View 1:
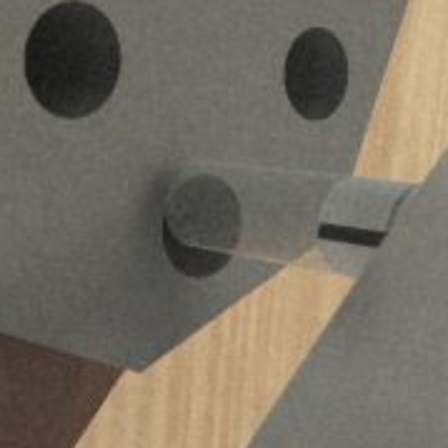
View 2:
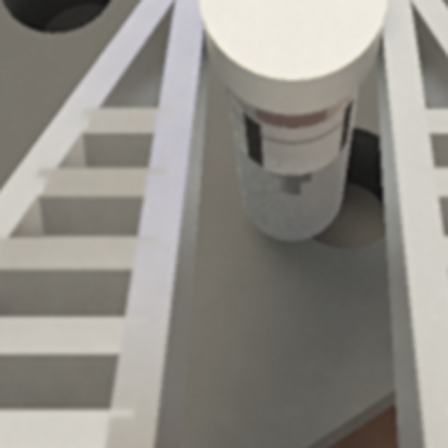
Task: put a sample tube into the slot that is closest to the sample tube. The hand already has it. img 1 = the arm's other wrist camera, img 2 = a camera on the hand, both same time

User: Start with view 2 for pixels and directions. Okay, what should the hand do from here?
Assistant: Move the sample tube 7.6 mm to the right and 2.3 mm toward the top of the picture. Then guide it straight in.
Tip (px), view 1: x=194, y=202
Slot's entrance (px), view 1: x=202, y=226
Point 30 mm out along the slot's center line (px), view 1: x=335, y=249
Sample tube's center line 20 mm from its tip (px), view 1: x=282, y=216
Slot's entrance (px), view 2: x=346, y=186
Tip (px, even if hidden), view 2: x=292, y=192
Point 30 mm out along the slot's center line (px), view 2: x=357, y=119
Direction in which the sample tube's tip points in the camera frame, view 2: [-0.05, 0.42, 0.91]
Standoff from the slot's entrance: 5.4 mm
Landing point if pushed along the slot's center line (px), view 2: x=292, y=202
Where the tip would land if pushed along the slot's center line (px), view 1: x=173, y=199
